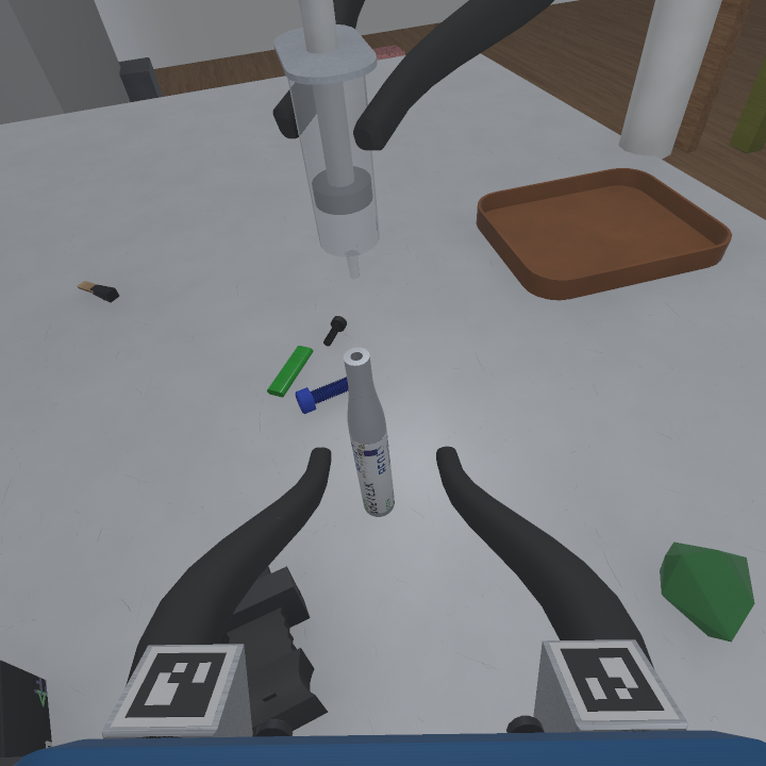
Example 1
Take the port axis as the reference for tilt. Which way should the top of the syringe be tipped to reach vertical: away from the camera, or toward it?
away
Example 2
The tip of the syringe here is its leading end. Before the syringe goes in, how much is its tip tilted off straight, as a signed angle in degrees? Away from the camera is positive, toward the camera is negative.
+3°
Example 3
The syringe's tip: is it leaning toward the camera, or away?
away
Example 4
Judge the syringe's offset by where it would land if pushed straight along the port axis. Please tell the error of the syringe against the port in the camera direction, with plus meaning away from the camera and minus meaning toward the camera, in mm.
+5.3 mm
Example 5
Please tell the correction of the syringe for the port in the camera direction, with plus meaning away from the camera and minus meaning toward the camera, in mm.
-5.3 mm
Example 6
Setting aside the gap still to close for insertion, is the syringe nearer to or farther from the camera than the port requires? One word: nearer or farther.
farther
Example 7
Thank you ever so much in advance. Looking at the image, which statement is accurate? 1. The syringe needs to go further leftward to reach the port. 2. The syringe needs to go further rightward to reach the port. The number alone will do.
1
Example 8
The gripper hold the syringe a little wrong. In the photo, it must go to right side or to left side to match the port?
Left side
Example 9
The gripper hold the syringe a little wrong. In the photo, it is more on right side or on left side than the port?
Right side
